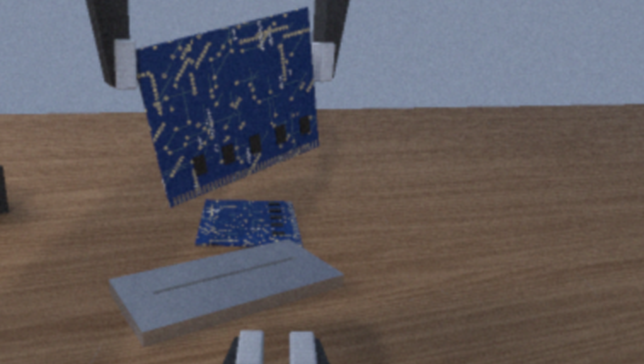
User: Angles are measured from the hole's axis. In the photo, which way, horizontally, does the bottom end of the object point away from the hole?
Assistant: Right

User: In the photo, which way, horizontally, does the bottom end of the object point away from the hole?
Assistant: Right

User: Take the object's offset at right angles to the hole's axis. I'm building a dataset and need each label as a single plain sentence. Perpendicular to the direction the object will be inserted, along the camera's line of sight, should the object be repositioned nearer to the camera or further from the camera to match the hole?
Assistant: It should be repositioned further from the camera.

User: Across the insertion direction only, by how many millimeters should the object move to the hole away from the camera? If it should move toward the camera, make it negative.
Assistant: +13 mm

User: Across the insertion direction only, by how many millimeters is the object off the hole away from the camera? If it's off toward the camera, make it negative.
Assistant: -13 mm

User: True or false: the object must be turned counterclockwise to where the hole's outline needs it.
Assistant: False

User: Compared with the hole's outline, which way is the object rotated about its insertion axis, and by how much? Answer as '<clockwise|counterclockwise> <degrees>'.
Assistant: counterclockwise 2

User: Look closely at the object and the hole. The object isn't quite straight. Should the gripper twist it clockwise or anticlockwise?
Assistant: clockwise

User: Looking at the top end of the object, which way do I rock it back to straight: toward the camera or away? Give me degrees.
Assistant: Away from the camera, 10°

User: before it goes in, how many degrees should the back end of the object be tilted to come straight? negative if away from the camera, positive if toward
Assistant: -10°

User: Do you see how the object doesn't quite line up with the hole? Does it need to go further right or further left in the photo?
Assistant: It needs to go further left.

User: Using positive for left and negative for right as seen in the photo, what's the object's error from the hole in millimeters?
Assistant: -9 mm
